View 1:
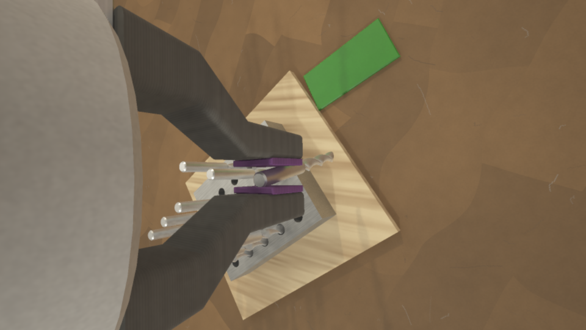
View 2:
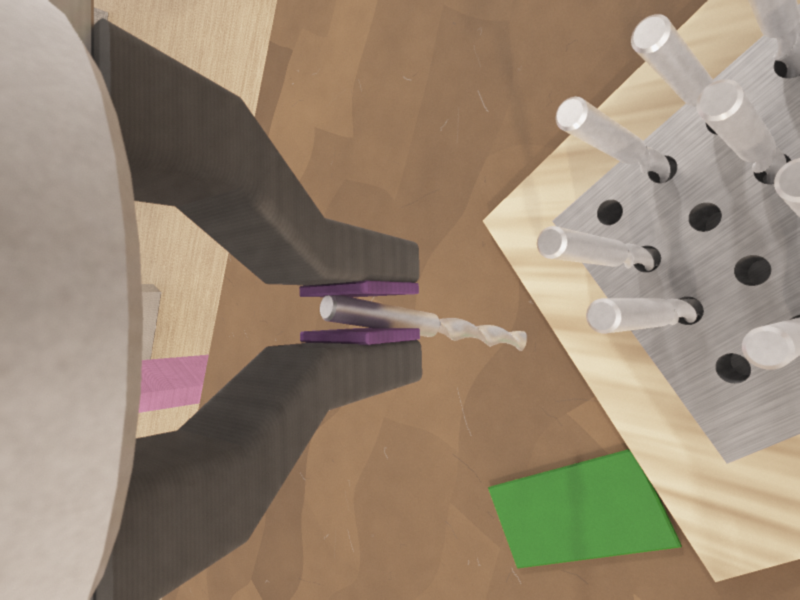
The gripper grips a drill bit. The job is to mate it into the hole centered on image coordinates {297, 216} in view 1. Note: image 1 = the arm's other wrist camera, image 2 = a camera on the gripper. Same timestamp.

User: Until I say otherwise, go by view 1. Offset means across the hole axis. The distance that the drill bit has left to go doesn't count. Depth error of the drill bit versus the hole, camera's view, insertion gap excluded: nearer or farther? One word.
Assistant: nearer
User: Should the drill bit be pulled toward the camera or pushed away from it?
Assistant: pushed
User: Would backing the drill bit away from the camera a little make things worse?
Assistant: No
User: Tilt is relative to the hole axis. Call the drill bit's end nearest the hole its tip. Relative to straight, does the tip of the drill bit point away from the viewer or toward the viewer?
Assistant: away
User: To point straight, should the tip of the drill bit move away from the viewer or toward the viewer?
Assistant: toward
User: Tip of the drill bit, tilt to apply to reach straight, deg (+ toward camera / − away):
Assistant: 4°
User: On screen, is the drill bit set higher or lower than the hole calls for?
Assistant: higher
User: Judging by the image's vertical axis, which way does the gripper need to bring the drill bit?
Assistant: Down
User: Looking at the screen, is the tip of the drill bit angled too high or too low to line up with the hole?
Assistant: Too high
